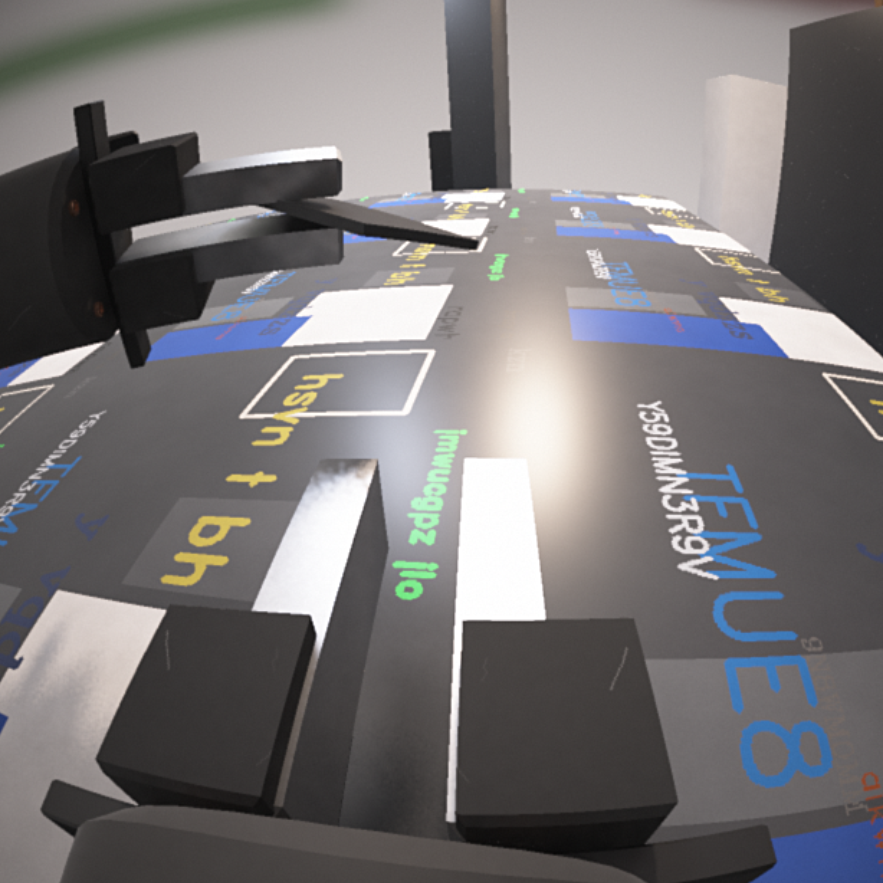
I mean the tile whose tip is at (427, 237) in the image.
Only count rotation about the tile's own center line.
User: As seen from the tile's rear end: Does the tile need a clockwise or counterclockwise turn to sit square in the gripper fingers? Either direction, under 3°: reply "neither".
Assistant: clockwise

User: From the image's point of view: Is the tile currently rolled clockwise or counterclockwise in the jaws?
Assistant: clockwise

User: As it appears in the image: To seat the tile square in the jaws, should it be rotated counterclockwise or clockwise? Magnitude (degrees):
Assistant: counterclockwise, 18°
